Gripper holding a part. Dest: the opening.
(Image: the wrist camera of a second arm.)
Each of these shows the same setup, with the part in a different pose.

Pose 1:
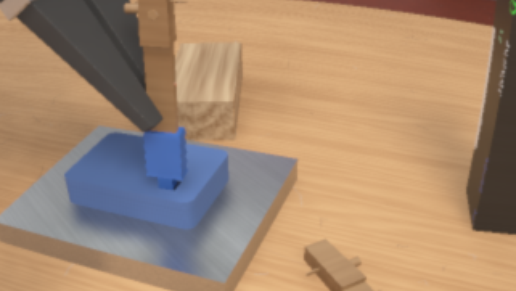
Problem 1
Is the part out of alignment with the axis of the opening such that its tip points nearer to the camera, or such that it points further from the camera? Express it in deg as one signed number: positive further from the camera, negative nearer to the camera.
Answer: 1
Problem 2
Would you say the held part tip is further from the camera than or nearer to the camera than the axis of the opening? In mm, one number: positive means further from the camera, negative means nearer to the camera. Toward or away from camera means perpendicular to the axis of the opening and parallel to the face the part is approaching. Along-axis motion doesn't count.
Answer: -0.5
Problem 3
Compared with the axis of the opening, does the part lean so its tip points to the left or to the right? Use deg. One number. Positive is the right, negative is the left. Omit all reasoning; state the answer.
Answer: -2
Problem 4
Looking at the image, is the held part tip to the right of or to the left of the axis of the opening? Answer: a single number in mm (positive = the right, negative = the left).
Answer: -1.1
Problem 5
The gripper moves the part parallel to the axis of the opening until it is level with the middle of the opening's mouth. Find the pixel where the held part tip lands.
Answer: (168, 186)

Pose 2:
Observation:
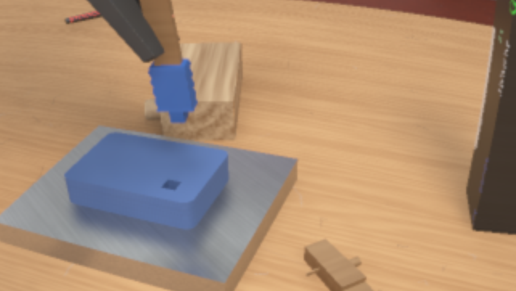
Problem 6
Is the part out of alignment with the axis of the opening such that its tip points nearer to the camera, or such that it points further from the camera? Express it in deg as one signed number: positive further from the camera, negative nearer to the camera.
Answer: 4
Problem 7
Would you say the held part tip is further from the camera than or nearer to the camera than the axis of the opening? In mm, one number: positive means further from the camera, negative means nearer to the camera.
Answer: 9.4
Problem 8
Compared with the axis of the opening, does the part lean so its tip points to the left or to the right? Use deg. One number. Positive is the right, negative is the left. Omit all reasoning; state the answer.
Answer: 5
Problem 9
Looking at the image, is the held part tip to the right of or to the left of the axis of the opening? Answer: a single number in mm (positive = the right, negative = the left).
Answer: 4.7
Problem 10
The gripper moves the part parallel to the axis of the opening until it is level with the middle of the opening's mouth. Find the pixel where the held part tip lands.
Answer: (184, 167)

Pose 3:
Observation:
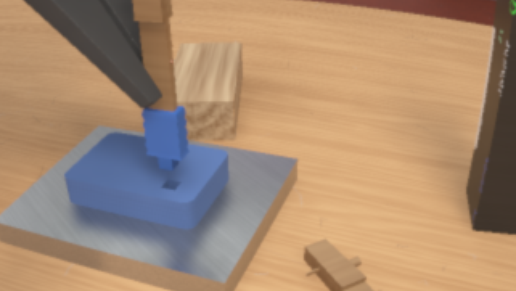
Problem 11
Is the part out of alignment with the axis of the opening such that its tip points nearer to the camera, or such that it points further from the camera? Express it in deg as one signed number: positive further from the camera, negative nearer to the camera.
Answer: 0
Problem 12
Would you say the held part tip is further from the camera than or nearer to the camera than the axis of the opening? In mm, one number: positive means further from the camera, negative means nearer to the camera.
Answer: 0.0
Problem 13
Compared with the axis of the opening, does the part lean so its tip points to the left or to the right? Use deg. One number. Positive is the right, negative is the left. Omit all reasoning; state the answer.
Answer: 0
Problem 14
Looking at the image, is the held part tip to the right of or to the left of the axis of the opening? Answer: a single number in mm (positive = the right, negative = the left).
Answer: 0.0
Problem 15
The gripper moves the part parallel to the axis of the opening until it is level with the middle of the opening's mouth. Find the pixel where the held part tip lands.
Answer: (171, 184)

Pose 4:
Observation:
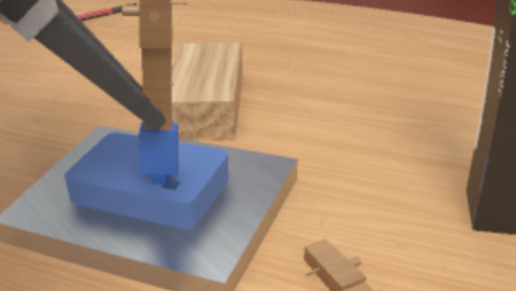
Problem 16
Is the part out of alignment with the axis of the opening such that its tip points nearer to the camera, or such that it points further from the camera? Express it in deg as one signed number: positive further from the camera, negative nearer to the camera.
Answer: 5
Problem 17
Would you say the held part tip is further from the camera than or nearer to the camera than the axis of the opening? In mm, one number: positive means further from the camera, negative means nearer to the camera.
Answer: 2.6
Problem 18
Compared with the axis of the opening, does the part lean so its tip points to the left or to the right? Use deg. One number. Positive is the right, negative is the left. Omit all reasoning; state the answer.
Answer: -4
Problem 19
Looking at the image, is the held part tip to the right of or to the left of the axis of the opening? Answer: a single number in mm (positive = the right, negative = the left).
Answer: -3.4
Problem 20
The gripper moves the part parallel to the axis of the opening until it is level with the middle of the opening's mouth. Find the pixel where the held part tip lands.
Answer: (160, 181)

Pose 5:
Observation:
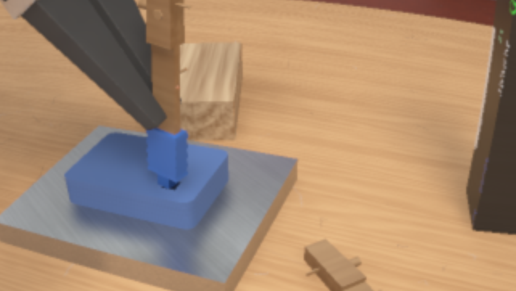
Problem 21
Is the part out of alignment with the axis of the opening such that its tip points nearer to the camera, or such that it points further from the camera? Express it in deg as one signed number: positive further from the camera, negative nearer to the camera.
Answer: 3
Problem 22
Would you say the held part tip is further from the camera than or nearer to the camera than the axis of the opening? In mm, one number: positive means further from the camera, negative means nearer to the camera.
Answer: 0.4
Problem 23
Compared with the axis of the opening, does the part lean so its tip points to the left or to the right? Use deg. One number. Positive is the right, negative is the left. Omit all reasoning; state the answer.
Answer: -4
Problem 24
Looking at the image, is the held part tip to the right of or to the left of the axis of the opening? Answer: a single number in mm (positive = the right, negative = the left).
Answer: -1.1
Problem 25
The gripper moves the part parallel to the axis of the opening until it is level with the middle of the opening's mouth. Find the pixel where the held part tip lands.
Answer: (167, 184)
